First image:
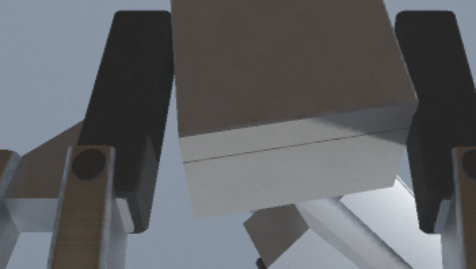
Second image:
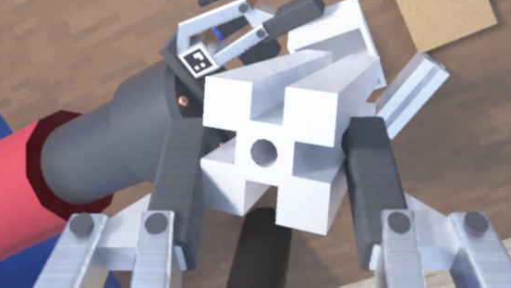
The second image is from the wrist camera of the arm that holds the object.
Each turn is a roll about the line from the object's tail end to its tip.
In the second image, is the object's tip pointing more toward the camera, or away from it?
away
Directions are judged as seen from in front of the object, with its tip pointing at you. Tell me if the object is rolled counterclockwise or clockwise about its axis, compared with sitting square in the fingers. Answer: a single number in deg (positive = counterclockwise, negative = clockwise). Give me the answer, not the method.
5
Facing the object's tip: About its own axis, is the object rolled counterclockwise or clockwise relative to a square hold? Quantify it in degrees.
counterclockwise, 5 deg
